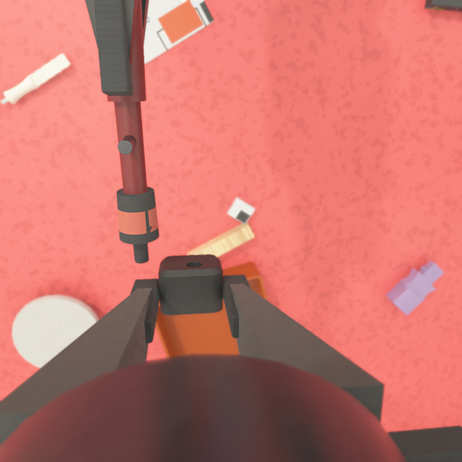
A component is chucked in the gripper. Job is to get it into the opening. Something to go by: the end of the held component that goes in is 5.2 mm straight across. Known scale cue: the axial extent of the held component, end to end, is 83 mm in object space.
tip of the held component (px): [141, 260]
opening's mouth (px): [194, 264]
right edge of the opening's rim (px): [202, 264]
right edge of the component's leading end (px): [149, 260]
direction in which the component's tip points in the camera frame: [-0.01, 0.92, 0.38]
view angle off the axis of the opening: 70°
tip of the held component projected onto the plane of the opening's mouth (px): [142, 267]
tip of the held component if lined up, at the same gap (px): [194, 257]
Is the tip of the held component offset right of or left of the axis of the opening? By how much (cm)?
1.90 cm left
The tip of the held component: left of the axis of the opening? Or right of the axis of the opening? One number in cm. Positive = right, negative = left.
-1.90
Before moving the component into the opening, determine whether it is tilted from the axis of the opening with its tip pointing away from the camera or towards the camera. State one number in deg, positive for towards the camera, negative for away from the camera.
-7
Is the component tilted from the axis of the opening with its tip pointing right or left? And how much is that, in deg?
1° right
